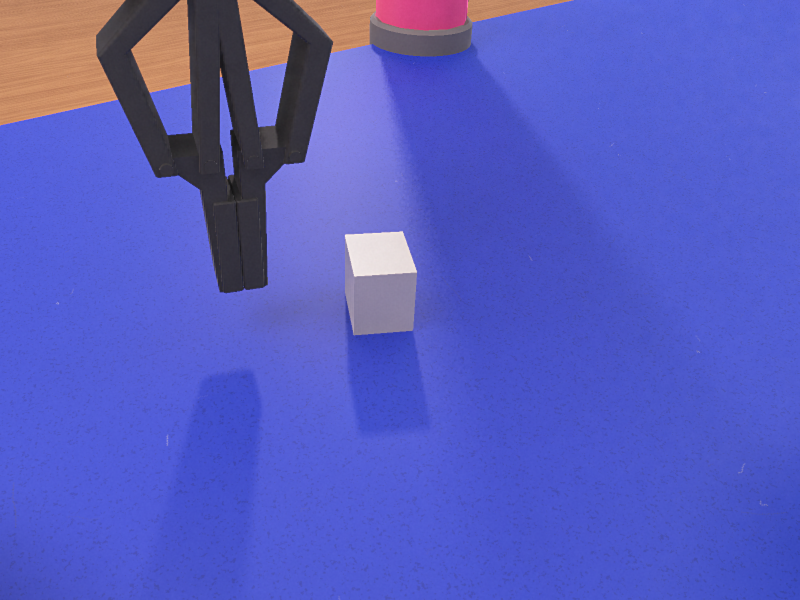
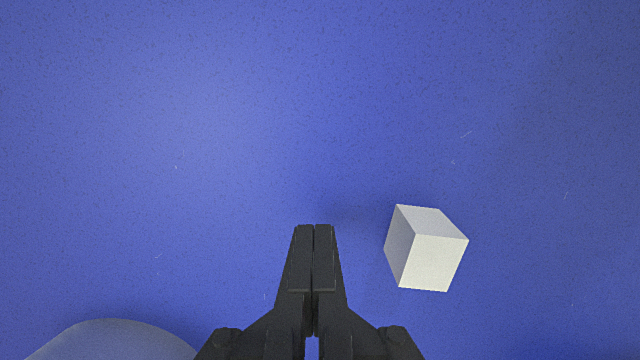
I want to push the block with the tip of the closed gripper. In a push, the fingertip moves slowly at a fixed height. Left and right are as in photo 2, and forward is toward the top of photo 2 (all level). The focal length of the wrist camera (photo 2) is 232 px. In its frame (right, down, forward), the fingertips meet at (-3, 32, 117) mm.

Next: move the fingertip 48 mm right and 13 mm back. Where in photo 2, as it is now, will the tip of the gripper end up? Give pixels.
(406, 263)

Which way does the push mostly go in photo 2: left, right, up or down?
right

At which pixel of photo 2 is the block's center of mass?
(419, 245)

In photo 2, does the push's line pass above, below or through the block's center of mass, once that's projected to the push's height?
Below it

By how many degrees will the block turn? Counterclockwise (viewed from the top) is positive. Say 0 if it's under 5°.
9
